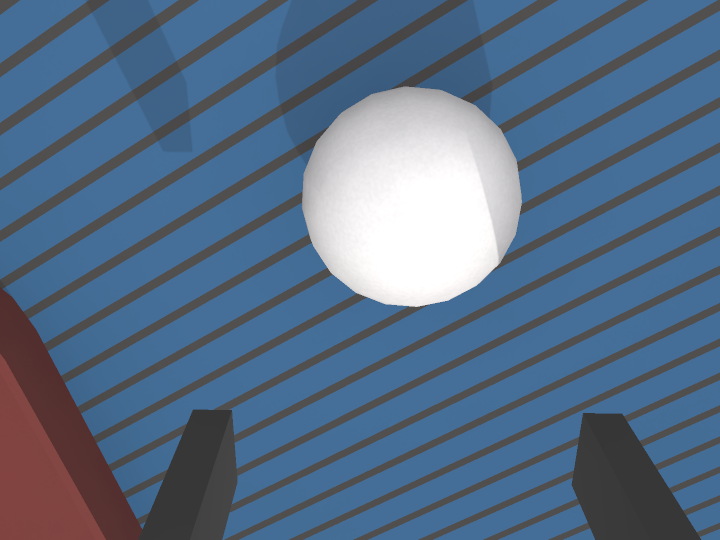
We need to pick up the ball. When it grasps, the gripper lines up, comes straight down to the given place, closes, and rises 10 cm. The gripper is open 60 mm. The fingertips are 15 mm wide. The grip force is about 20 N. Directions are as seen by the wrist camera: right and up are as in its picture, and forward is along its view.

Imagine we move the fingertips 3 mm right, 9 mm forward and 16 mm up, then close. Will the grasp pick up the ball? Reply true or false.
false

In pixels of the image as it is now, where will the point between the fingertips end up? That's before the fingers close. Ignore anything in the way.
(419, 348)

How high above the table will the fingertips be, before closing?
45 mm
